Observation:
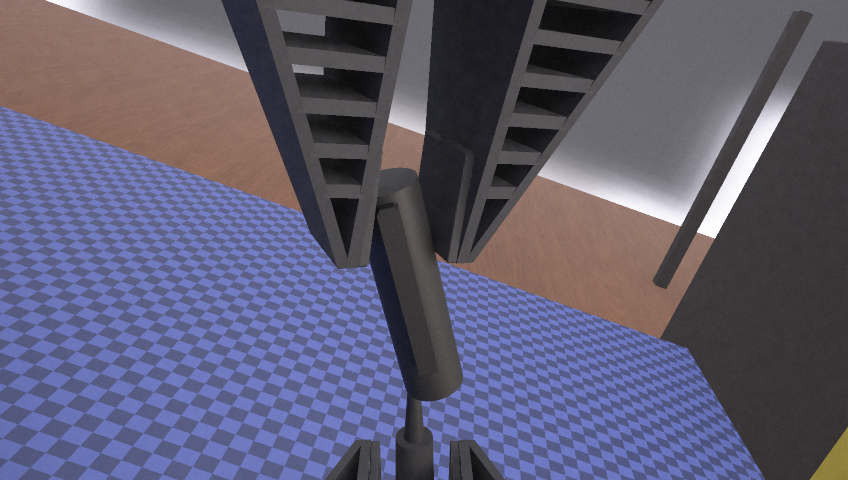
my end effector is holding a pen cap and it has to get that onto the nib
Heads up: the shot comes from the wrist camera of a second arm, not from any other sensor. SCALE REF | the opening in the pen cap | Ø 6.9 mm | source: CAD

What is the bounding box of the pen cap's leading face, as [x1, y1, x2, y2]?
[405, 362, 463, 402]
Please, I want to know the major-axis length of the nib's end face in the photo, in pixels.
13 px
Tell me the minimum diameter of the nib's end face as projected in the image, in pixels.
8 px
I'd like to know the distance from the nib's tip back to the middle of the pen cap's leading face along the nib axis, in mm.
1 mm
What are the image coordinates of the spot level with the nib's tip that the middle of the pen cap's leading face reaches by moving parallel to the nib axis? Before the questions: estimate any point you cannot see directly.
[434, 387]
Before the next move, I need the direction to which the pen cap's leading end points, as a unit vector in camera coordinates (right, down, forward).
[0.21, 0.87, 0.45]
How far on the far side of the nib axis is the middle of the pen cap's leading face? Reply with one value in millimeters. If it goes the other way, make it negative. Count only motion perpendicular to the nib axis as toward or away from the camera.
+1
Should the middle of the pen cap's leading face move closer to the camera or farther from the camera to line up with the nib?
closer
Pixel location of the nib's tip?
[413, 390]
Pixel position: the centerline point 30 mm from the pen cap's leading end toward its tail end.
[389, 207]
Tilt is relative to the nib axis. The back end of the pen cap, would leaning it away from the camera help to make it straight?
Yes
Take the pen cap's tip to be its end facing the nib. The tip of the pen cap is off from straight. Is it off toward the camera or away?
away
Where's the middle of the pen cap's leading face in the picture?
[434, 382]
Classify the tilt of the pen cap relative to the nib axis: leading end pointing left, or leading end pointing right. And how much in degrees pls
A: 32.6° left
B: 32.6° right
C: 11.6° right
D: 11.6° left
C
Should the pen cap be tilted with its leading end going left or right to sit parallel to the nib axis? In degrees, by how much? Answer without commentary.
left, 11.6°
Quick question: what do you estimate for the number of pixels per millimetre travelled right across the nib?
6.6
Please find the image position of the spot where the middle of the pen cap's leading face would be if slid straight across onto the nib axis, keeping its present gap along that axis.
[413, 384]
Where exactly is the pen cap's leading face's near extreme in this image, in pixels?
[435, 402]
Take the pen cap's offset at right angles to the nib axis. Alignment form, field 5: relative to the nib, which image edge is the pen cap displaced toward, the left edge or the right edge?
Right edge
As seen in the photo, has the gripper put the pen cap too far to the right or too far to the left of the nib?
It has put it too far to the right.
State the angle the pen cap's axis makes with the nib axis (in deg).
12.4°
